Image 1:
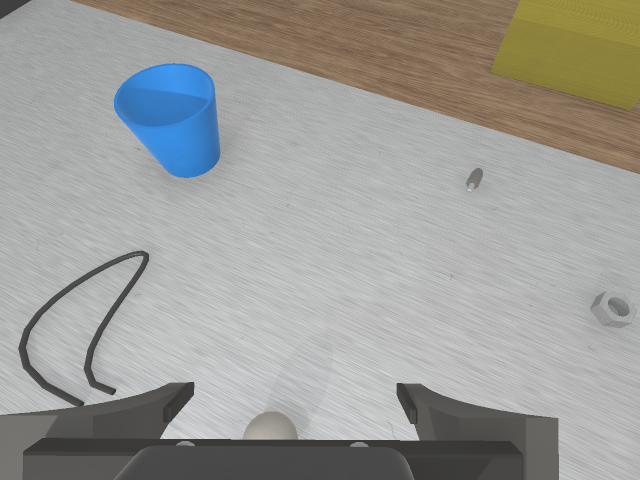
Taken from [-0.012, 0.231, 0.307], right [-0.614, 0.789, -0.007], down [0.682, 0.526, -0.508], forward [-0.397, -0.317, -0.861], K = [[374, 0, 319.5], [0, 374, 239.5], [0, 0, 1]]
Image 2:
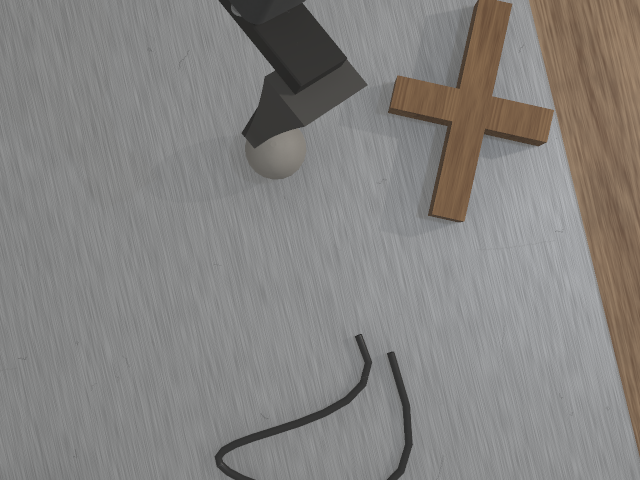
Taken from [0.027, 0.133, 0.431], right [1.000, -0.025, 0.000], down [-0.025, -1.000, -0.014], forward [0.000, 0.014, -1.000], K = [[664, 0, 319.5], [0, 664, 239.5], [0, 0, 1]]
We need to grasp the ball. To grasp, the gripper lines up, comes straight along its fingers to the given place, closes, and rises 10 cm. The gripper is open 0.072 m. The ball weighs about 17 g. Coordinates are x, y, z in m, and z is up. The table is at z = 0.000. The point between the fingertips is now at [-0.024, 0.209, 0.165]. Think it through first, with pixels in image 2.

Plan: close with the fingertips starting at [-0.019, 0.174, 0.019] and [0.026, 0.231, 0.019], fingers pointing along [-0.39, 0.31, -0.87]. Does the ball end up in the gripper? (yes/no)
Open fingertips: [244, 183] and [313, 91]
Their height above the table: 0.019 m
Way in: clear.
The fingers overlap it by 0.020 m from their tips.
Width at the pads: 0.038 m
Once gripped, the pads press on it head-on.
Weight: about 17 g
Center of mass: [275, 148]
The pads can hold that.
Answer: yes
